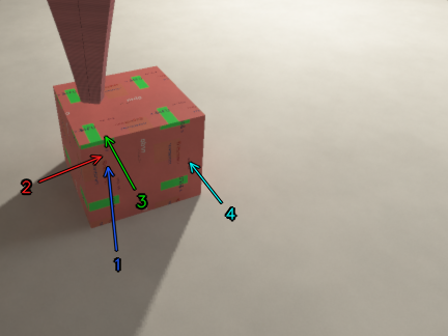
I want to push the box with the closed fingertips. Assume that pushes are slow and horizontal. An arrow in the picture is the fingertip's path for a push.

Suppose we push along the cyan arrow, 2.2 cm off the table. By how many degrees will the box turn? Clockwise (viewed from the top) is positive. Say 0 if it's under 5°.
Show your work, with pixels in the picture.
The push goes from (221, 202) to (190, 163).
In the picture, it goes mostly up.
The center of mass is at (126, 140). Projected to the push's height, it's at (127, 153).
The push's line passes right of the center of mass.
Pushing up, right of the center of mass, turns it counterclockwise.
Answer: -14
